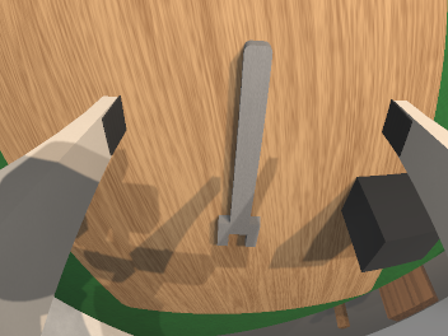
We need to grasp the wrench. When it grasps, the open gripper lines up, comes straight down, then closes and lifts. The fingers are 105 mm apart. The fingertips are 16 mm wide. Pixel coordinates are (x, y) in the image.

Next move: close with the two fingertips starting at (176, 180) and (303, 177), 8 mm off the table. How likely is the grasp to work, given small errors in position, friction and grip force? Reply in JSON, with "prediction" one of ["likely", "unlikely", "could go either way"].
{"prediction": "could go either way"}
